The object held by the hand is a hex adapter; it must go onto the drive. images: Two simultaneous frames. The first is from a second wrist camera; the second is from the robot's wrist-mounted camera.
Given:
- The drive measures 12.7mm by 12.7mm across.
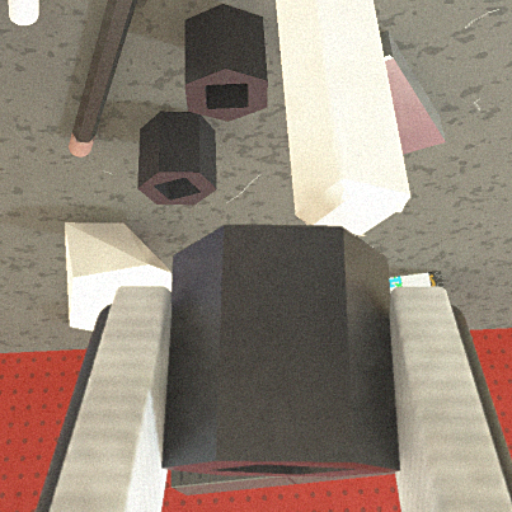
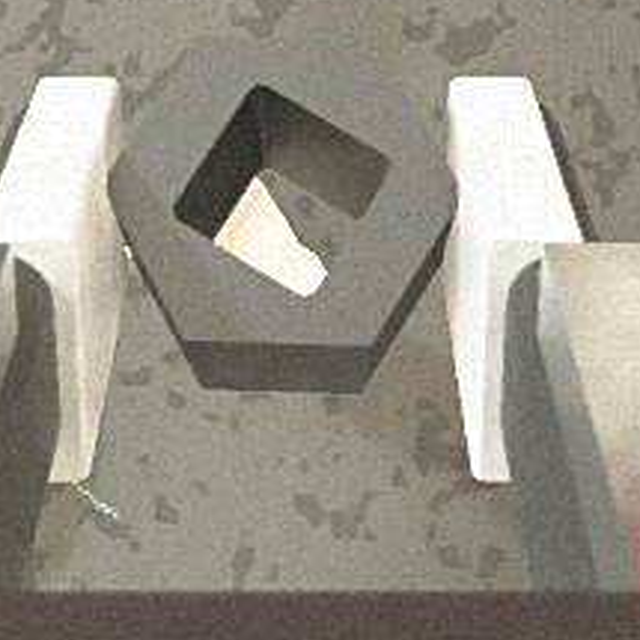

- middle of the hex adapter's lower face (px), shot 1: (280, 254)
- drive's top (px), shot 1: (354, 218)
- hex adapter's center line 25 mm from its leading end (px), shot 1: (281, 465)
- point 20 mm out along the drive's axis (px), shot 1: (373, 359)
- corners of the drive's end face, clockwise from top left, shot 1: (304, 226), (345, 196), (404, 209), (362, 238)
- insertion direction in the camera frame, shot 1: [-0.06, -0.79, 0.61]
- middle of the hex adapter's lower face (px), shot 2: (286, 258)
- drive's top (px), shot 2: (175, 204)
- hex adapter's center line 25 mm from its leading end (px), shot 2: (282, 189)
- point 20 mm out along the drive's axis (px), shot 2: (143, 171)
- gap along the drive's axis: 8 mm
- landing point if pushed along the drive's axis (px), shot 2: (292, 267)
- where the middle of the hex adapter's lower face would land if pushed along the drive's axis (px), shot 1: (276, 203)
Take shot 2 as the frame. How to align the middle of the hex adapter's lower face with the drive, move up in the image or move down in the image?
up
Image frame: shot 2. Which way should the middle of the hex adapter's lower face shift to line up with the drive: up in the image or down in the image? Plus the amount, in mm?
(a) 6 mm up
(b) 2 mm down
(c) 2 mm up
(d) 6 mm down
a
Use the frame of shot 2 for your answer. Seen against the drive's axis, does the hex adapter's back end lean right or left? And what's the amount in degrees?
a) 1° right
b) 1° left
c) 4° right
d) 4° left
c
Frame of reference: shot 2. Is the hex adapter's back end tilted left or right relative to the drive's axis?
right
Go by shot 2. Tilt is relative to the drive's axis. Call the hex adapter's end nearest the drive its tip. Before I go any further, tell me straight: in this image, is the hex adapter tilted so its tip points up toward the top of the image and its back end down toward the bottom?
No
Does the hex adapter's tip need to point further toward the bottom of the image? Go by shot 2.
No
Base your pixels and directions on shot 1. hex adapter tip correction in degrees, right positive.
-4
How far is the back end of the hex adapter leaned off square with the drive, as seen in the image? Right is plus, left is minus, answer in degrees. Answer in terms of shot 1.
-4°
